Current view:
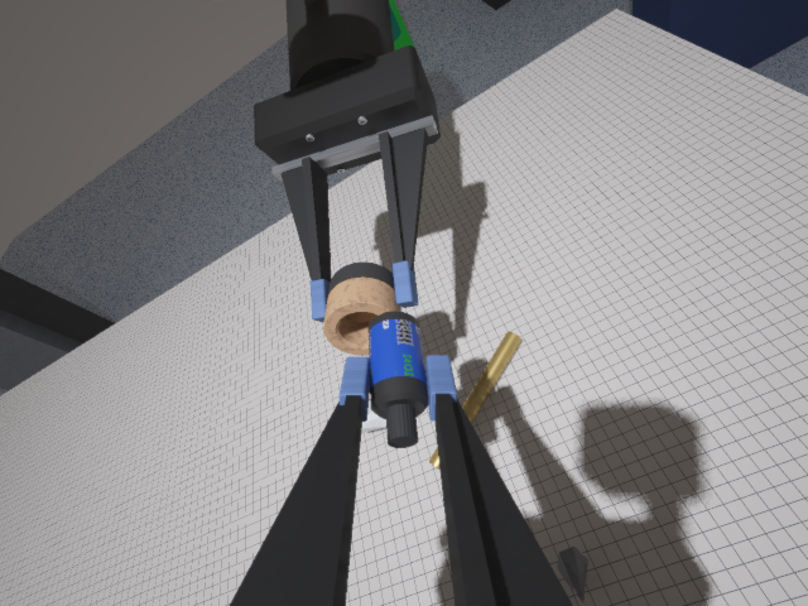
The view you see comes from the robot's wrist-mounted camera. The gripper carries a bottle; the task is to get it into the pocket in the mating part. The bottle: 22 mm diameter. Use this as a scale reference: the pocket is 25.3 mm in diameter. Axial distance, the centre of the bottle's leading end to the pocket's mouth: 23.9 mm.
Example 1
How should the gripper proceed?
Swing the bottle's tail end 3° left and 7° towards the camera, pivoting on its leading end. Shift the bottle 14.6 mm left and 30.1 mm away from the camera. Then push it straight in.
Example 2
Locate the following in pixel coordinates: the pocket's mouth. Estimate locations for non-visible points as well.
(362, 331)
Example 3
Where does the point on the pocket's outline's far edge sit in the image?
(362, 346)
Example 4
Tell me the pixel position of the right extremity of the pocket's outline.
(386, 331)
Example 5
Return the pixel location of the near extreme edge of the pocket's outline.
(362, 313)
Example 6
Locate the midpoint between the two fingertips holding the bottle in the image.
(398, 369)
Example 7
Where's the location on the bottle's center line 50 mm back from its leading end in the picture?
(402, 435)
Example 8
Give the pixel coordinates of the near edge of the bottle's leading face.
(394, 310)
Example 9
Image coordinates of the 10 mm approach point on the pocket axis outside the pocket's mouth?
(361, 345)
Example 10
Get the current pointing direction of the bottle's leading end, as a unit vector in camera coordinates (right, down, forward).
[-0.08, -0.76, 0.64]
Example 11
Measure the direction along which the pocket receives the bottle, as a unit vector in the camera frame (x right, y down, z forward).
[-0.04, -0.68, 0.74]
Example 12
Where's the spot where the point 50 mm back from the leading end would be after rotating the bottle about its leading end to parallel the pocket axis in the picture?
(395, 427)
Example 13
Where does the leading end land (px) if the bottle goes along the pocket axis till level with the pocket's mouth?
(392, 288)
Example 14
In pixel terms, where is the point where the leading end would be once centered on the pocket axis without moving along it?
(360, 367)
